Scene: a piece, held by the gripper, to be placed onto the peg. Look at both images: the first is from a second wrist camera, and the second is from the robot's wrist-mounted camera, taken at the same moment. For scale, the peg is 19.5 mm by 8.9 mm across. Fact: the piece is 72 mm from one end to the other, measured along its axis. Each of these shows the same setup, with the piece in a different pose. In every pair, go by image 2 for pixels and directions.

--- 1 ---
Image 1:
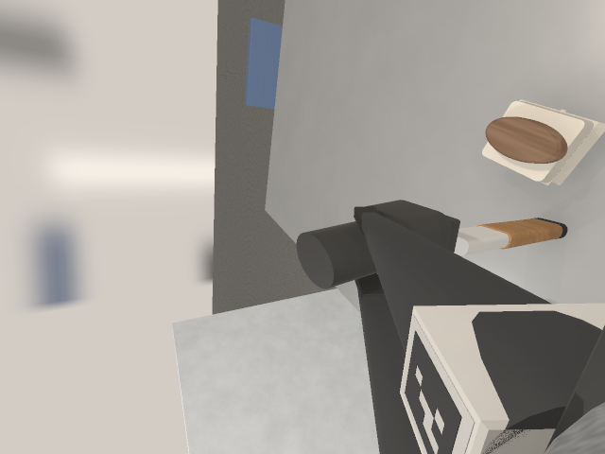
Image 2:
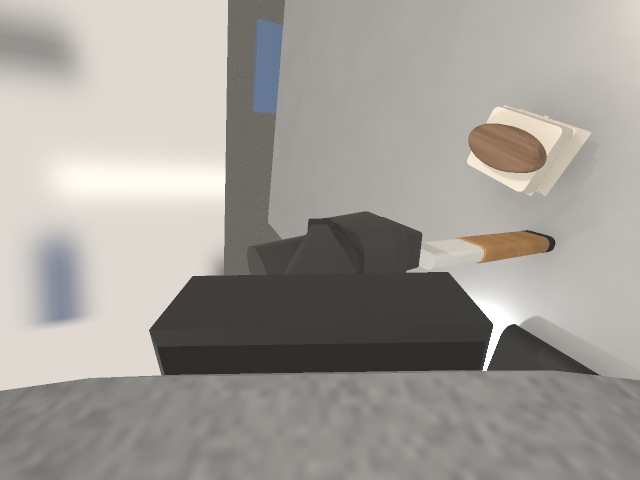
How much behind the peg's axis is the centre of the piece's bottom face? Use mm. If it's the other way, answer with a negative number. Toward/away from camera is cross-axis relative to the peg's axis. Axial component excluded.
2.9
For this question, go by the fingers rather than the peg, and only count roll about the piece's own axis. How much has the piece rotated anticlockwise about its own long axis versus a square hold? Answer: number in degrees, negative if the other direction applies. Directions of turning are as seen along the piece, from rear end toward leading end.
0
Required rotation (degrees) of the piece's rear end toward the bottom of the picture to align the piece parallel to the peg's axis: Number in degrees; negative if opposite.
-6
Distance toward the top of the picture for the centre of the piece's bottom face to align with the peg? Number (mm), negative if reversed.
-8.9
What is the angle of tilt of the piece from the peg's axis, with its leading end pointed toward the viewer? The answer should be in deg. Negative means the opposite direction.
3
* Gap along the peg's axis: 8.5 mm

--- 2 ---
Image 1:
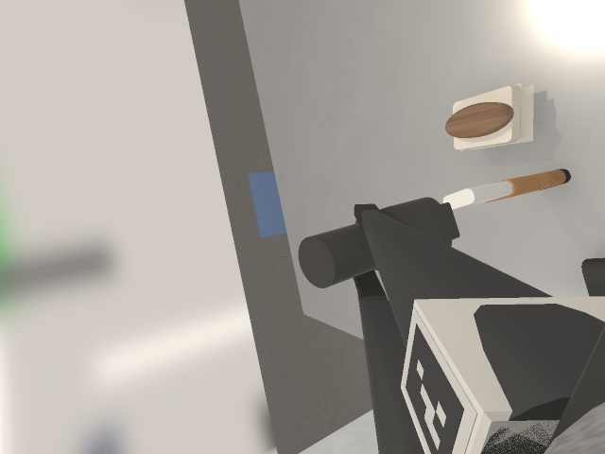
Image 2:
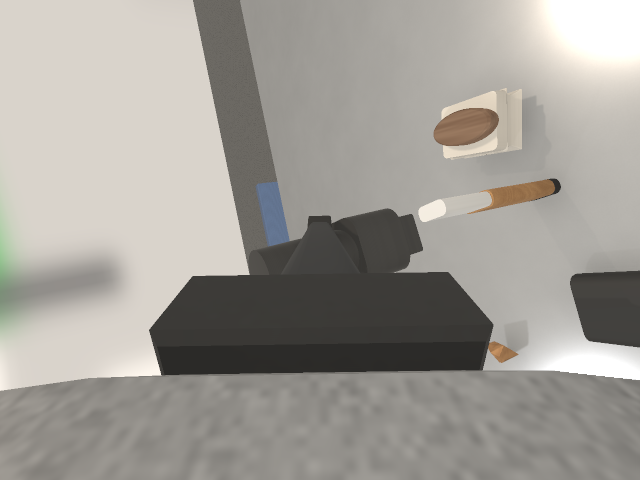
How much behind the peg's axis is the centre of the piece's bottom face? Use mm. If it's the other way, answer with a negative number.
-1.8
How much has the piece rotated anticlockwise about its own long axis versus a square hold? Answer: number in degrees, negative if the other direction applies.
29
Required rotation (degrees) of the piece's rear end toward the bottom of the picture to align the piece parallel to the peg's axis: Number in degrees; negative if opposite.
-2
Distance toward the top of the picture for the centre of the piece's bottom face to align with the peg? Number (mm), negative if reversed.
9.8
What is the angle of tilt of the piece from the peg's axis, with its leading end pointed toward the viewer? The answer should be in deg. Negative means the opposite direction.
0
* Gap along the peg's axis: 27.7 mm

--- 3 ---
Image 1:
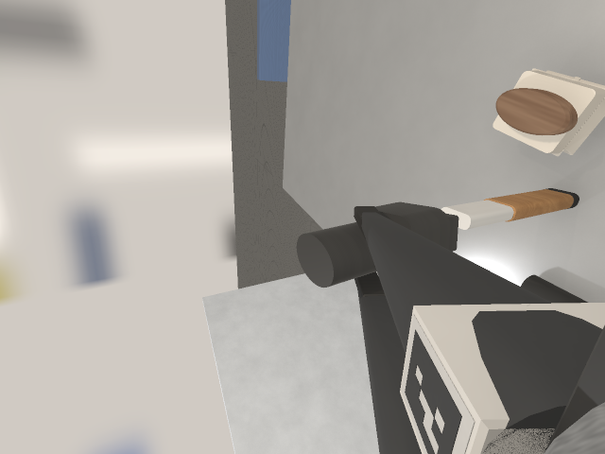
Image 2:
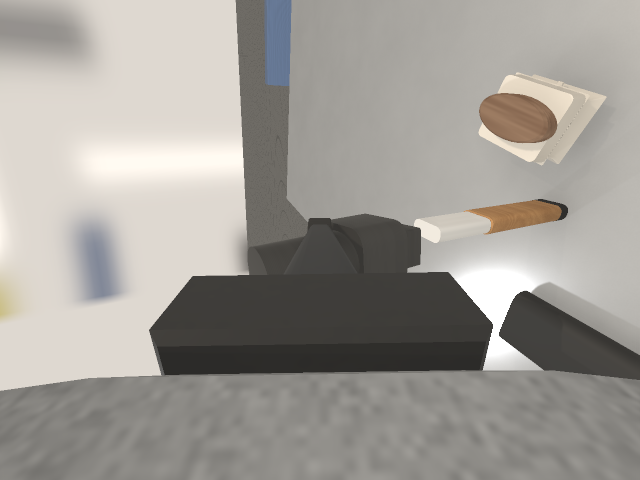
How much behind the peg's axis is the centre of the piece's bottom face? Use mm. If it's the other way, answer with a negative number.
-2.5
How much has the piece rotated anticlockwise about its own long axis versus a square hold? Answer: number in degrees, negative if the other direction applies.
8
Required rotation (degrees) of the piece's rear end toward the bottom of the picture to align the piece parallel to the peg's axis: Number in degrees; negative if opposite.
-2
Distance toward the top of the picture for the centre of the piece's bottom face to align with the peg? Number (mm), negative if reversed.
2.8
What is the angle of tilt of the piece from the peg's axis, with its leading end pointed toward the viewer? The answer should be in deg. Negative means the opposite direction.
-2
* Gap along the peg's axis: 20.4 mm
